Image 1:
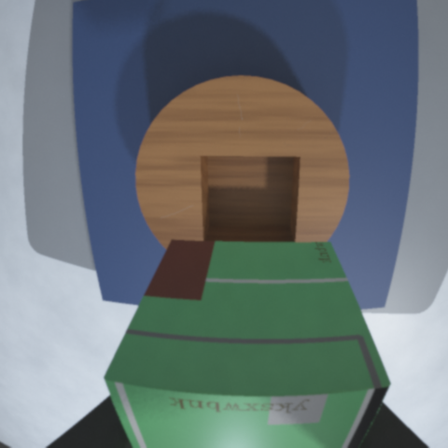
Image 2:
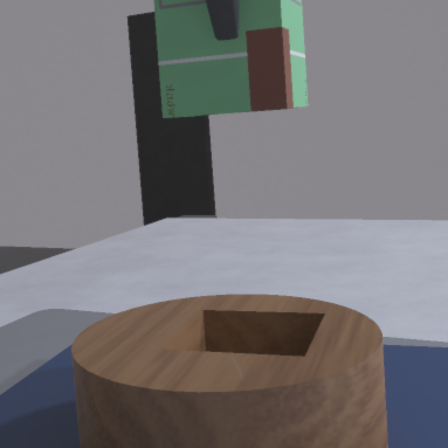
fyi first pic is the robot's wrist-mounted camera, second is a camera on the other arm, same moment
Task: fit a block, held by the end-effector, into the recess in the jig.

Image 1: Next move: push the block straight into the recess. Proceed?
Yes. It's lined up and straight, so slide it straight in.
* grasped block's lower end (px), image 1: (249, 304)
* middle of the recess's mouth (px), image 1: (249, 203)
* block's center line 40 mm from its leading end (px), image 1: (245, 426)
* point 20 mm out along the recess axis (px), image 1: (249, 219)
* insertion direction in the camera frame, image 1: [0.07, -0.23, 0.97]
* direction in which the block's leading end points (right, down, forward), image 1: [0.06, -0.23, 0.97]
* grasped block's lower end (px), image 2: (238, 112)
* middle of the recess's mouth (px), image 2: (247, 330)
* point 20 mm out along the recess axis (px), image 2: (243, 274)
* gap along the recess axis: 76.6 mm
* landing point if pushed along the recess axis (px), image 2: (253, 329)
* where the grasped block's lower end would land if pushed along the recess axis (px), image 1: (251, 206)
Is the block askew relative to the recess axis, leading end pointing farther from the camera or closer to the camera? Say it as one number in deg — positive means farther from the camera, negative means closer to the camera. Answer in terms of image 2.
0
